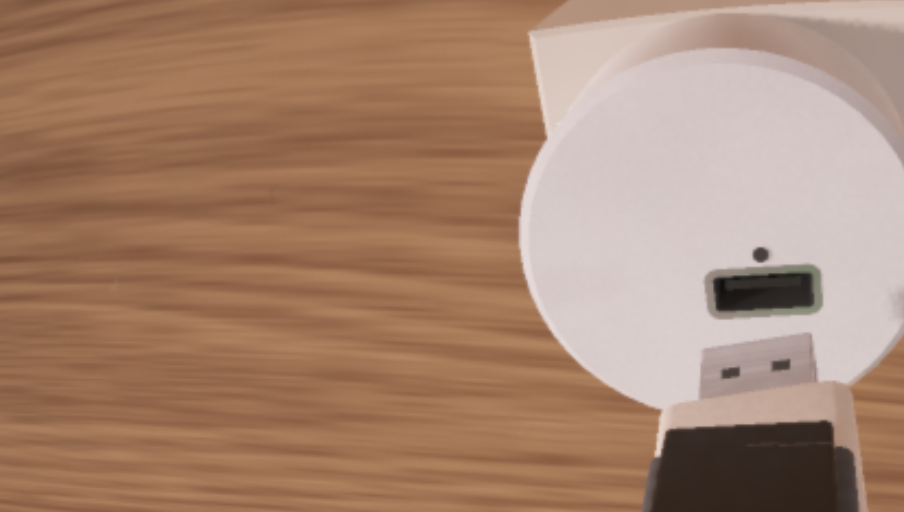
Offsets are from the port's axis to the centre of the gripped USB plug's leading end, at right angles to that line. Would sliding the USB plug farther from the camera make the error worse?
No

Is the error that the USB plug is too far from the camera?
No

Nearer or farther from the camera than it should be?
nearer

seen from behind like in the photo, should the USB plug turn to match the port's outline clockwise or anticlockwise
clockwise

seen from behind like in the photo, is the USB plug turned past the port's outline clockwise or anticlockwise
anticlockwise
